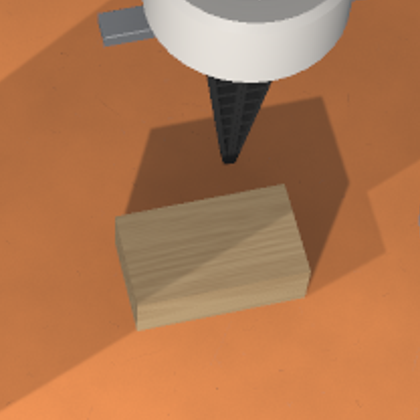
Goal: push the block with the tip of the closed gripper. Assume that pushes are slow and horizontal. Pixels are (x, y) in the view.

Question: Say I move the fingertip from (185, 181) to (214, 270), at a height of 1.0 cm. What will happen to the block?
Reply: It slides along with almost no turn.
